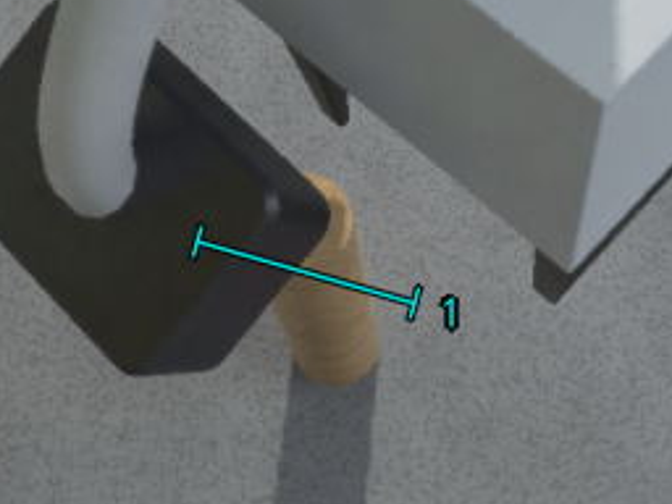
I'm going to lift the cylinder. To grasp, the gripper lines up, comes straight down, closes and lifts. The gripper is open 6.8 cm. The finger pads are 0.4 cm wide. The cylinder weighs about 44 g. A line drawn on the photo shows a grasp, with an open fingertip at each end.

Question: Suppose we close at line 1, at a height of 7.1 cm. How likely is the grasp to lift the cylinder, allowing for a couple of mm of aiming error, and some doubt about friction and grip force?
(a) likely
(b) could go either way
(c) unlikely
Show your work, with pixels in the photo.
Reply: Open fingertips: (197, 241) and (414, 303)
Way in: clear.
The fingers overlap it by 3.5 cm from their tips.
Width at the pads: 3.0 cm
Once gripped, the pads press on it head-on.
Weight: about 44 g
Center of mass: (319, 291), 0.2 cm horizontally from the middle of where it's gripped
The pads can hold that.
Answer: a
